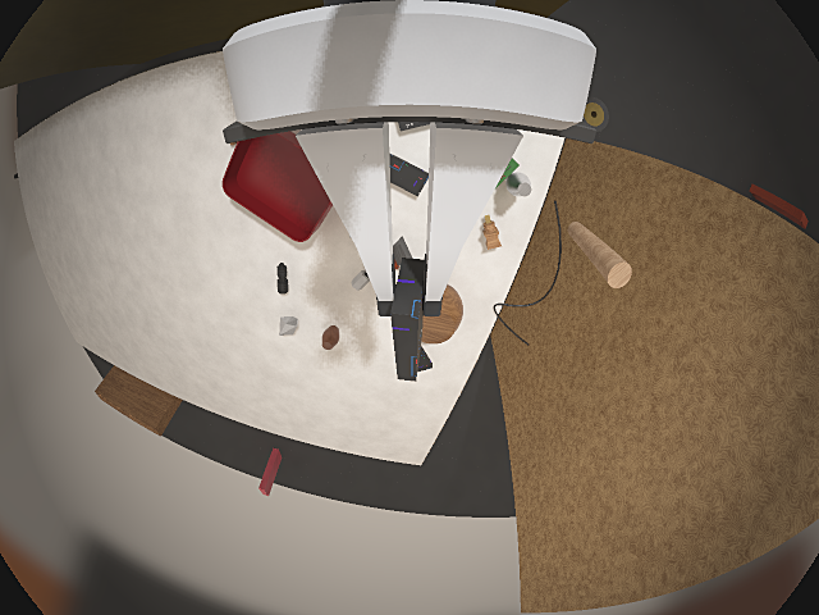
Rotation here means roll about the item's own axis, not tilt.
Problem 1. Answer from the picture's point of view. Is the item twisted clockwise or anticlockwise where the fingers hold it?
Clockwise
